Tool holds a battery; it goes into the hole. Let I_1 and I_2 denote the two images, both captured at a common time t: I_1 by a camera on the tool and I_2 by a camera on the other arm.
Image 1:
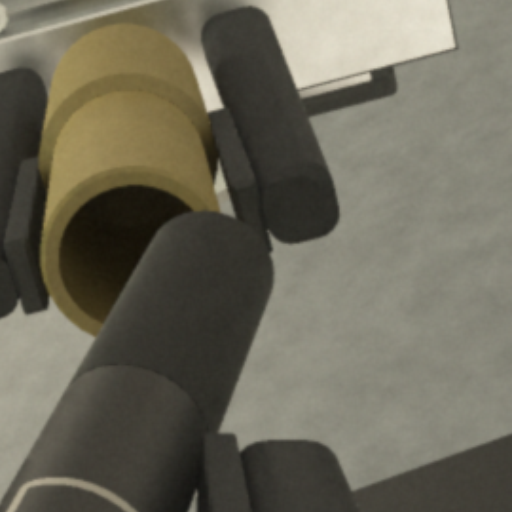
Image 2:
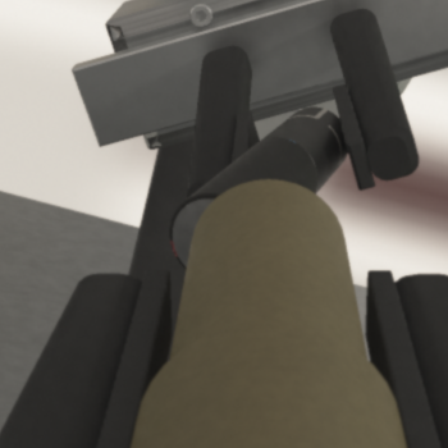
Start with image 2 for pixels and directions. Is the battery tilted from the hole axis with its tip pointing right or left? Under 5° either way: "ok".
Left
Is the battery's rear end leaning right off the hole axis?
Yes
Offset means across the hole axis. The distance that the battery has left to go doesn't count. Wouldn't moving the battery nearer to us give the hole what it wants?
Yes
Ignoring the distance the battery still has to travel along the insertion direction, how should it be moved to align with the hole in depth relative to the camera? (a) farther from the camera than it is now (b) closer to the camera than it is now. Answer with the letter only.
b
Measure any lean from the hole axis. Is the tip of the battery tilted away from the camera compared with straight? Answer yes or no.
no
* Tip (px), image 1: (211, 267)
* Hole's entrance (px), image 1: (134, 258)
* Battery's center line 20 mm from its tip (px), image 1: (150, 396)
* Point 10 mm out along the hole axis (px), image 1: (137, 300)
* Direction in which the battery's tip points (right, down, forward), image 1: [0.29, -0.41, 0.86]
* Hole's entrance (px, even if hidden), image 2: (268, 250)
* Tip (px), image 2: (212, 240)
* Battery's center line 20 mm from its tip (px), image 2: (268, 186)
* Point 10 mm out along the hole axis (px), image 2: (268, 212)
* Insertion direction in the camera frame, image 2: [0.00, 0.30, -0.96]
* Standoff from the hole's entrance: 4.4 mm
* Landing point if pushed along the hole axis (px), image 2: (210, 258)
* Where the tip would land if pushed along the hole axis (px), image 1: (207, 250)
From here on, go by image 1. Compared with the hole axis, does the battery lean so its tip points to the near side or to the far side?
Near side
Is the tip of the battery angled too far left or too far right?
Too far right
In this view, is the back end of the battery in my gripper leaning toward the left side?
Yes
